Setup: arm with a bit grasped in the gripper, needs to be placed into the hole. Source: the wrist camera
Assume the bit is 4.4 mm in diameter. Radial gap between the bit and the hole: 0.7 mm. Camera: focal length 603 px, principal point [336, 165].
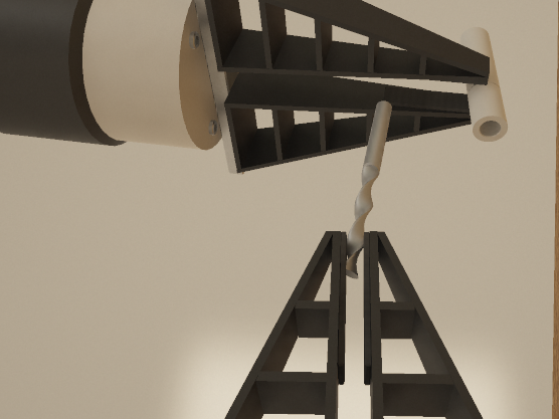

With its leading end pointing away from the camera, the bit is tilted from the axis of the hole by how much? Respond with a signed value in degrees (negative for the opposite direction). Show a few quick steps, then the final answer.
Leading end at [384, 106]
50 mm back along its center line: [356, 243]
If it were straight, that would be at [381, 249]
The difference has a component of 6.5 px towards the camera
At about 2.87 px/mm, that's 6.5 / 2.87 = 2.3 mm
Its back end leans asin(2.3 / 50) = 3° that way, so its leading end points away from the camera
Answer: 3
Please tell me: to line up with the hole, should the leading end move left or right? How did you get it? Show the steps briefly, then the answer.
Leading end at [384, 106], hole at [490, 129]
Gap along the axis ≈ 0.4 mm
Pushed straight in, it lands at [384, 105]
Its miss has a component of 103.6 px left
Scale that way ≈ 3.59 px/mm
Offset = 103.6 / 3.59 = 28.9 mm
Answer: Right
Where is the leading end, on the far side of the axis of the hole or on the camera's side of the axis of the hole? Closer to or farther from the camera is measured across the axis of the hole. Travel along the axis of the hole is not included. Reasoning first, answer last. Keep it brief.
Leading end at [384, 106], hole at [490, 129]
Gap along the axis ≈ 0.4 mm
Pushed straight in, it lands at [384, 105]
Its miss has a component of 33.3 px towards the camera
Scale that way ≈ 2.7 px/mm
Offset = 33.3 / 2.7 = 12.3 mm
Answer: Camera's side
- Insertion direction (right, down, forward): [0.07, -0.70, 0.71]
